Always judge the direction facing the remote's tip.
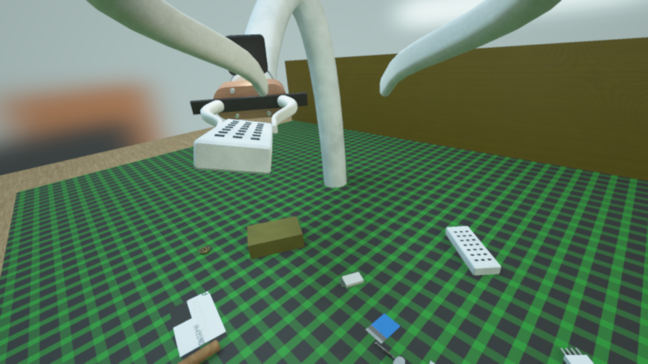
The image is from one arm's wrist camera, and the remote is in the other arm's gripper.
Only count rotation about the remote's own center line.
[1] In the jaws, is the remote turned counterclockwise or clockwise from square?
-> clockwise
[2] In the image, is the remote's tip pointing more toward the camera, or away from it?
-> toward
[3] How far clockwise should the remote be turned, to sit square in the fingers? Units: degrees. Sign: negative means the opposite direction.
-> -11
